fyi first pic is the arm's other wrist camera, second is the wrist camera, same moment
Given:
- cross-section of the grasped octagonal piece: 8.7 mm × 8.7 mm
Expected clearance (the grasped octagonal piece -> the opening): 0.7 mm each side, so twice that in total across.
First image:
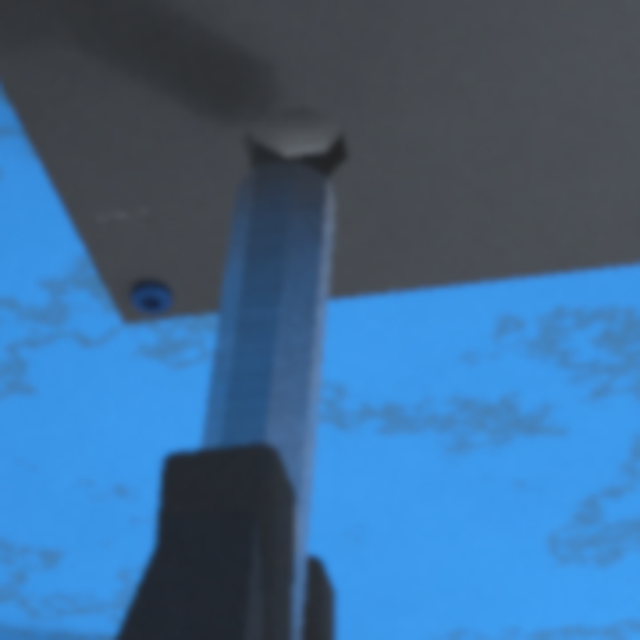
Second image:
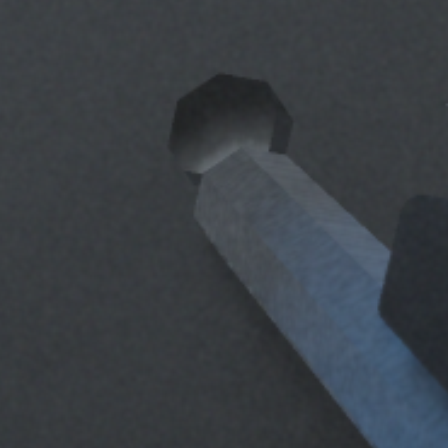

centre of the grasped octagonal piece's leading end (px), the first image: x=286, y=196
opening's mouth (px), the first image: x=295, y=148
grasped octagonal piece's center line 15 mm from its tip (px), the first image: x=272, y=321
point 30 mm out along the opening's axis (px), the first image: x=284, y=392
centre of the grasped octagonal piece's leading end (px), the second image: x=251, y=203
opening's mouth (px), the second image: x=230, y=133
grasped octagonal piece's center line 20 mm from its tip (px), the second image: x=340, y=299
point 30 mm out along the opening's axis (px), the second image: x=341, y=251
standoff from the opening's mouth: 0.97 cm
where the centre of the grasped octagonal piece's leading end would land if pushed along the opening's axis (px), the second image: x=221, y=168
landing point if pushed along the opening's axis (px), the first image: x=289, y=124
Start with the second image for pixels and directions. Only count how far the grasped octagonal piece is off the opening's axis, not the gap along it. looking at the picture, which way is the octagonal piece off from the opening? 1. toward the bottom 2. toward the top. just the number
1
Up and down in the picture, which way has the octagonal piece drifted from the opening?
Down
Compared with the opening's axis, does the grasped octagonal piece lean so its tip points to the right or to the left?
left
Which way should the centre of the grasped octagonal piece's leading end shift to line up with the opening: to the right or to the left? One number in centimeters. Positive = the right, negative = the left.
0.06
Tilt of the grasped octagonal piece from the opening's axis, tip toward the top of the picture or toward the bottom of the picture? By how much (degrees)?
1 degree up
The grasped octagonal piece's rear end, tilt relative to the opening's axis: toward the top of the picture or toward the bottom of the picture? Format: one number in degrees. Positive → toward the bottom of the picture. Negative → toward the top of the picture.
1
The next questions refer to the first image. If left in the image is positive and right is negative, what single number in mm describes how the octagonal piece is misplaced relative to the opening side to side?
+0.7 mm
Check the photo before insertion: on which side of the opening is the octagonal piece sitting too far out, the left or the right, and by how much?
The left, 0.7 mm
